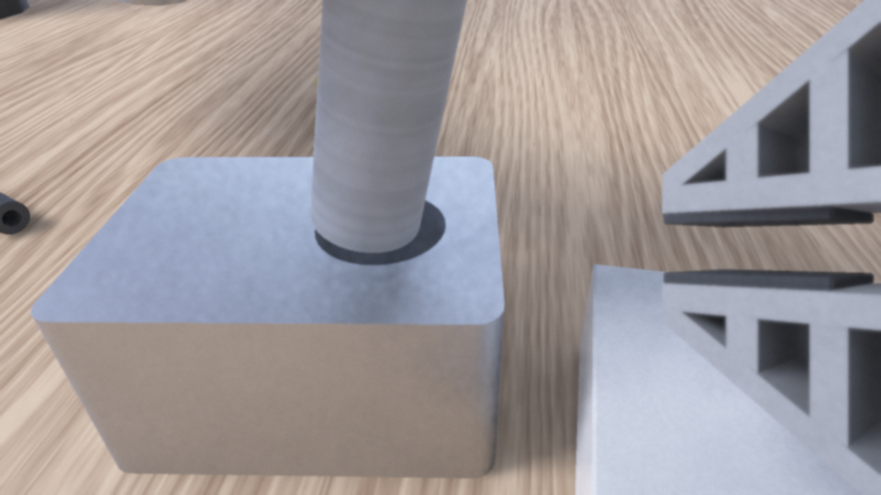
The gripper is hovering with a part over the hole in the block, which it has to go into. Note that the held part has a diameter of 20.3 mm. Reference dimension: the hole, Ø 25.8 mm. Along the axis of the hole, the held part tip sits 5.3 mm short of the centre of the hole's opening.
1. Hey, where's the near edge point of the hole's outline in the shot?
(385, 264)
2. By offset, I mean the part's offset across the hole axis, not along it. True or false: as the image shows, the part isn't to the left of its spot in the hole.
False
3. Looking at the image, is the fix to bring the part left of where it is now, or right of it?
The fix is to bring it right.
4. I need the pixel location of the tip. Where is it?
(366, 216)
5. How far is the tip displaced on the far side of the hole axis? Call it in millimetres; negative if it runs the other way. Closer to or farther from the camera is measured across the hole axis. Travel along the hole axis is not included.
-4.4
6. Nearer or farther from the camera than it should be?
nearer
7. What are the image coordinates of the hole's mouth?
(380, 225)
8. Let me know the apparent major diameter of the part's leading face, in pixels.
110 px
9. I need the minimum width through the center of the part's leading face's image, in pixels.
67 px
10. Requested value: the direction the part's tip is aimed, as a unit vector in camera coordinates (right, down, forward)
[-0.19, 0.75, 0.63]
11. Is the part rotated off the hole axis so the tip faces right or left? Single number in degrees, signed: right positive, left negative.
-11
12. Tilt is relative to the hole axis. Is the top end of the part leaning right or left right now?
Right
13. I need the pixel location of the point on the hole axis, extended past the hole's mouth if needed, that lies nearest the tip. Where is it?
(378, 202)
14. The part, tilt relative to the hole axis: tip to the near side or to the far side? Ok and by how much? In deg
Far side, 6 degrees
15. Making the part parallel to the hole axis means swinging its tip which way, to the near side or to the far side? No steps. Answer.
Near side
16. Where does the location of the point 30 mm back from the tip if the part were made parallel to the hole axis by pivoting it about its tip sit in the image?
(348, 54)
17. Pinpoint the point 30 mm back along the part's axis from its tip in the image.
(386, 62)
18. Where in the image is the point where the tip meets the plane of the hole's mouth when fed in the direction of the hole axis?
(368, 239)
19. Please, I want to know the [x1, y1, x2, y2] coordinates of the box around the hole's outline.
[314, 192, 445, 265]
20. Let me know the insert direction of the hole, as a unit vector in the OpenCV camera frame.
[0.02, 0.81, 0.58]
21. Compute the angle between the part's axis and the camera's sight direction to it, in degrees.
52 degrees
